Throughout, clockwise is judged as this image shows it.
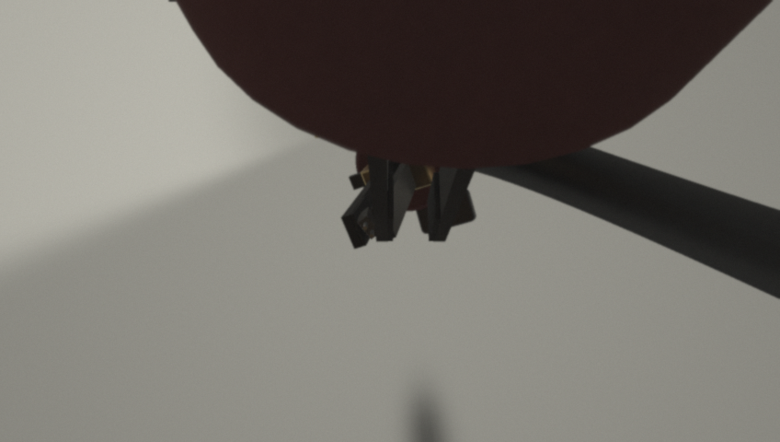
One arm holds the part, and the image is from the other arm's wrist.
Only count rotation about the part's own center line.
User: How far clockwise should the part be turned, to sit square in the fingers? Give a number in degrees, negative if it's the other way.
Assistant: 18
